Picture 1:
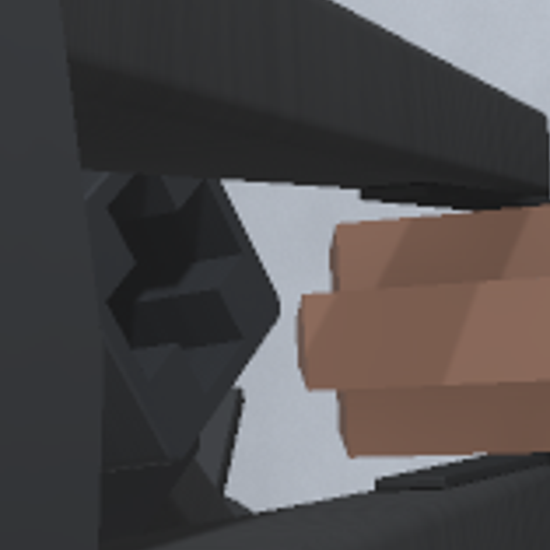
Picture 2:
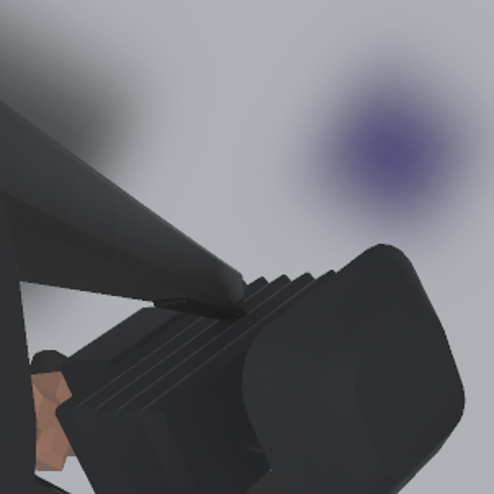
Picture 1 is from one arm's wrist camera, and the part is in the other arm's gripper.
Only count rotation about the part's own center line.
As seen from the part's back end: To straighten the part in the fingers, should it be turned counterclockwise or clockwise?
clockwise

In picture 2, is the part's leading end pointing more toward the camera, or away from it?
away
